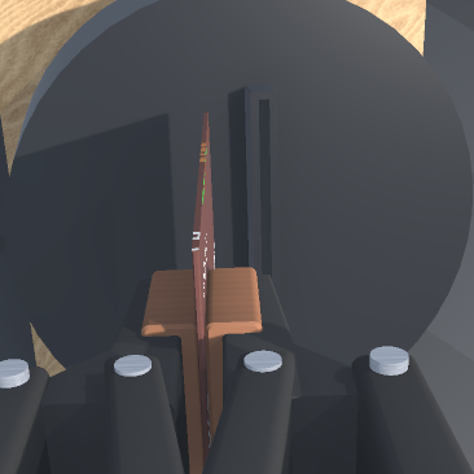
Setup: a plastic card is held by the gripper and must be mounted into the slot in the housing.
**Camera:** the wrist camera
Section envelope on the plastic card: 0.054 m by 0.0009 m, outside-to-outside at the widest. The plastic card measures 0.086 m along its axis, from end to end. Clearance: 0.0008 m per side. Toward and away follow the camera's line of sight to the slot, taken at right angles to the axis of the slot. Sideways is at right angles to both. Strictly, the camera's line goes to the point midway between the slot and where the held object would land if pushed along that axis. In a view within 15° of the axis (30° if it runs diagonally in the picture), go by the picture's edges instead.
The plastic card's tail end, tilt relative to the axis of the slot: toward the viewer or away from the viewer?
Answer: toward
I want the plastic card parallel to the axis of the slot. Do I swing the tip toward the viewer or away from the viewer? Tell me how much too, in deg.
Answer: toward, 4.6 deg
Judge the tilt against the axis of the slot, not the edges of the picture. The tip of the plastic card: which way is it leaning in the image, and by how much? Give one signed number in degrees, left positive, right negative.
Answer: -7.6°
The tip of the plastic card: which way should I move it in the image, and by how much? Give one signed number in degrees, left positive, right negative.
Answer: 7.6°
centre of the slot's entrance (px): [266, 216]
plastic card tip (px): [211, 229]
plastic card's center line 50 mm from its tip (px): [208, 321]
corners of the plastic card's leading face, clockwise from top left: [204, 118], [208, 118], [218, 328], [214, 328]
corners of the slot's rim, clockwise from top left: [258, 100], [269, 99], [272, 319], [262, 320]
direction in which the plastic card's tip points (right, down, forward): [0.02, -0.40, 0.92]
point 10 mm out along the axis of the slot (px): [274, 230]
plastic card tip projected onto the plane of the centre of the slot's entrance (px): [208, 220]
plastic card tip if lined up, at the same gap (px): [271, 224]
